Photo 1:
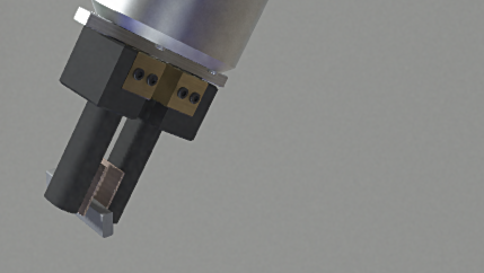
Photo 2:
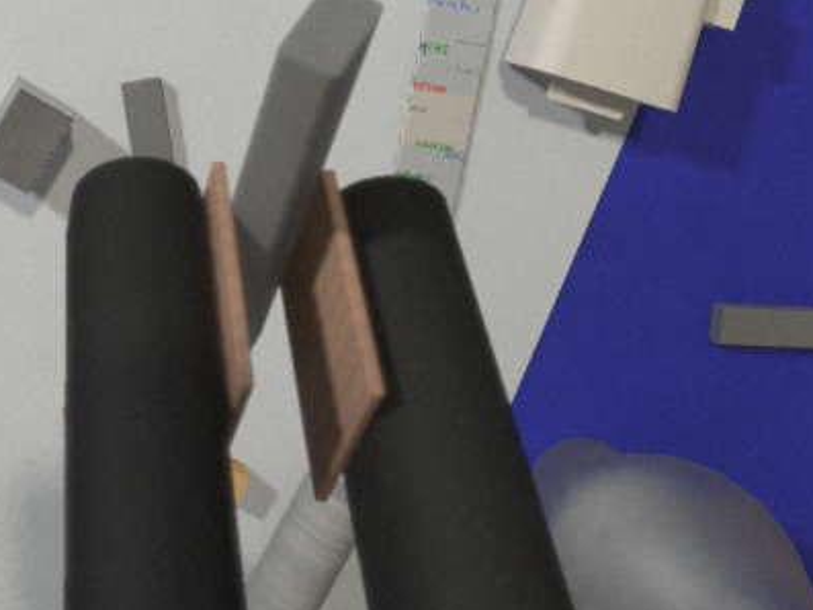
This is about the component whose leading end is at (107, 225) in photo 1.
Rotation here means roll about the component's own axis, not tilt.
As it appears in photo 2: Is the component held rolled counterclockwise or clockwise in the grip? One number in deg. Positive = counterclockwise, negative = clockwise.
-31

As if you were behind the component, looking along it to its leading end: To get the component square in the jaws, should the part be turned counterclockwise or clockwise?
Counterclockwise

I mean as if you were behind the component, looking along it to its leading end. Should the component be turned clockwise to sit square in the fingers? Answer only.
No

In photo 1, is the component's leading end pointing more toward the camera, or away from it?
Toward
